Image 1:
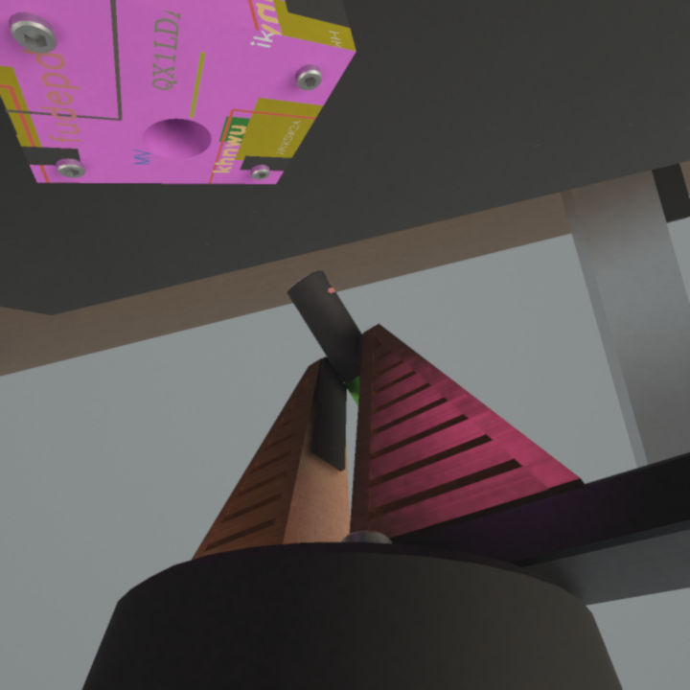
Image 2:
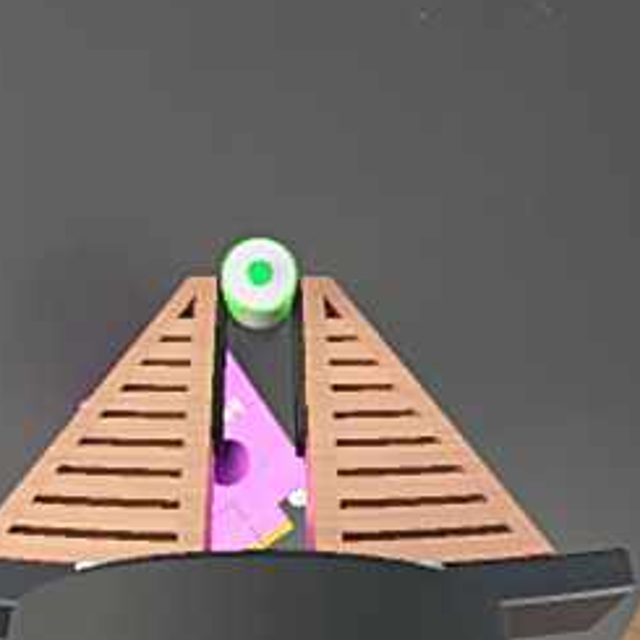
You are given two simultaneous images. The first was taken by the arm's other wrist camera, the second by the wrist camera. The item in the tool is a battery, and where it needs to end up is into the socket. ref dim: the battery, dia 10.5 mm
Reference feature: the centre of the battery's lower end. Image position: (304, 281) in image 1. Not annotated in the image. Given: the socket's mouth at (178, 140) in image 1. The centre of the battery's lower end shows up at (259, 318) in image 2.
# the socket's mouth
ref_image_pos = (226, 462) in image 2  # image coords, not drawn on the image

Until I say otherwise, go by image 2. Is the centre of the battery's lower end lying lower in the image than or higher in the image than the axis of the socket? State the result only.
higher
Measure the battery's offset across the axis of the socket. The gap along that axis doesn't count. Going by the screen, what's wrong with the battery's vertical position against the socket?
It's high
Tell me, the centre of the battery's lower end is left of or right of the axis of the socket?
right
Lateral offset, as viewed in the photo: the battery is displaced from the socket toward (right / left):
Right
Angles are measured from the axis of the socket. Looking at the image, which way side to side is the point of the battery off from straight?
Right
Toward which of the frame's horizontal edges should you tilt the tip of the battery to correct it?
Toward the top edge
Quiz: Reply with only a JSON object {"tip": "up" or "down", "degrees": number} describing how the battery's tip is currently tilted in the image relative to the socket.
{"tip": "down", "degrees": 11}
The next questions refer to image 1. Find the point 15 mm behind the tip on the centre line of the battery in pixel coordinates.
(336, 332)
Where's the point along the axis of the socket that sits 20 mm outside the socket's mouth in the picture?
(206, 253)
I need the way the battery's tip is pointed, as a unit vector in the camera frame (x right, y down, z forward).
[-0.53, -0.85, -0.04]
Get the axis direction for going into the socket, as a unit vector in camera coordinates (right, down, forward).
[-0.25, -0.97, 0.03]
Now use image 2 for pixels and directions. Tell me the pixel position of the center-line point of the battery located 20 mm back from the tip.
(259, 302)
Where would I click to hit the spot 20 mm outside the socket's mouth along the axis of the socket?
(247, 484)
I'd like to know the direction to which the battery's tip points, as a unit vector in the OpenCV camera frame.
[0.03, 0.25, 0.97]
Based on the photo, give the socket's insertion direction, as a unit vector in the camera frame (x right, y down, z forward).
[-0.21, 0.06, 0.98]
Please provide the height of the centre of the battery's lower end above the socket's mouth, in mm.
22.0
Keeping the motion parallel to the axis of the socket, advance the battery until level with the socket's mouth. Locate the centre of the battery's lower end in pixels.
(234, 314)
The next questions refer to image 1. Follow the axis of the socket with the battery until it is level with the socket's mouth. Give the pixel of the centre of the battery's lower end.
(282, 196)
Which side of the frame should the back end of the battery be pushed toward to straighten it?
Left
